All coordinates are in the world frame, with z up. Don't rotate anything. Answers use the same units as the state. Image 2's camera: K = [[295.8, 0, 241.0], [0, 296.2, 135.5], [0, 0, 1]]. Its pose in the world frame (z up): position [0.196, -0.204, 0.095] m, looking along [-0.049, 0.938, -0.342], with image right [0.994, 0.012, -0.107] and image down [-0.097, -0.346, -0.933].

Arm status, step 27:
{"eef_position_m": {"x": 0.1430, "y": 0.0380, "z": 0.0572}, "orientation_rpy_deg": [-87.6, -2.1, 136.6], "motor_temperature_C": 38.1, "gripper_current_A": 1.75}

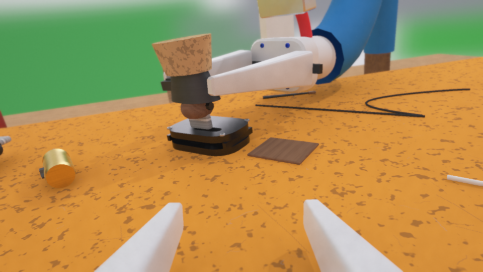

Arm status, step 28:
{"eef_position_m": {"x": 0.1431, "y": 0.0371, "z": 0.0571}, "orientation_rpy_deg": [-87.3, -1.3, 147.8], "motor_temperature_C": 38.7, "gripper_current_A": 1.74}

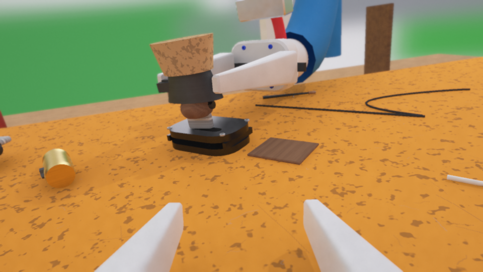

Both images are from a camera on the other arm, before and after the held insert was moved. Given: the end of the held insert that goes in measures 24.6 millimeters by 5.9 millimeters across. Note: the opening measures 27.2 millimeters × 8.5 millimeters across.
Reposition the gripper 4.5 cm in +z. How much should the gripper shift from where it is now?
{"x": 0.0000, "y": 0.0000, "z": 0.0450}
